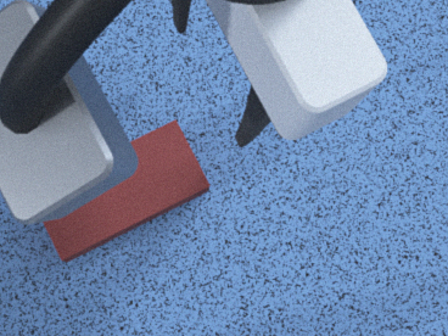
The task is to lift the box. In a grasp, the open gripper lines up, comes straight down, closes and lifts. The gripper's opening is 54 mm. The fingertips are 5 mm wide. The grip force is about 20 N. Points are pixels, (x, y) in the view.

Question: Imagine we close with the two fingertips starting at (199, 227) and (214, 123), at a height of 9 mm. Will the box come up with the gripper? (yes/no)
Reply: no
